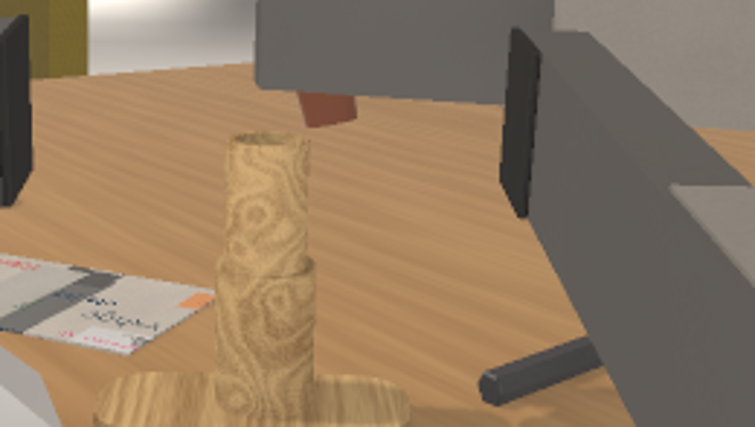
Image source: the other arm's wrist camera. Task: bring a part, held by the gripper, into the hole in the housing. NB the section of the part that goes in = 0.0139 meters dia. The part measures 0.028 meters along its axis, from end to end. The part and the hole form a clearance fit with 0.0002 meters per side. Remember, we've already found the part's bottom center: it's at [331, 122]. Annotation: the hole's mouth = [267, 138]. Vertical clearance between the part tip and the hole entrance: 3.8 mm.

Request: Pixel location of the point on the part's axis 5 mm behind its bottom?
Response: [327, 100]
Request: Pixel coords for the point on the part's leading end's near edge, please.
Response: [332, 125]
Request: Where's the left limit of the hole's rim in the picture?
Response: [235, 138]
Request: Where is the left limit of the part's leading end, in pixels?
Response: [306, 127]
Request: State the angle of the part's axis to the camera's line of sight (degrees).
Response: 84.5
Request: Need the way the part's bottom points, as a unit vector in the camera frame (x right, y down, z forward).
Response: [0.19, 0.98, 0.04]
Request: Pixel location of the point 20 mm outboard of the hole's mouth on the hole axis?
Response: [269, 48]
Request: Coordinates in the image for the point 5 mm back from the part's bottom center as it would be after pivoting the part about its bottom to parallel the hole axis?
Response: [332, 100]
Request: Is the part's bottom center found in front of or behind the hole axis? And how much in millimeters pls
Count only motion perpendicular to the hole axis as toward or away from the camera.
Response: Hard to tell from this view: probably between 8 mm in front and 6 mm behind. I'd look again from closer, or from another side.
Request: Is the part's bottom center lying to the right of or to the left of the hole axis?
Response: right
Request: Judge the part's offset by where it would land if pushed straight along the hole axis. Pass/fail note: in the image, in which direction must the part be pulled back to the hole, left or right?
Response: Left
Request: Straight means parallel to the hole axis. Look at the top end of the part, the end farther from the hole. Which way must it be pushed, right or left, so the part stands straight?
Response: Right
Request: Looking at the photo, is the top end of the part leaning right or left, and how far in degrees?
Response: Left, 12.1°
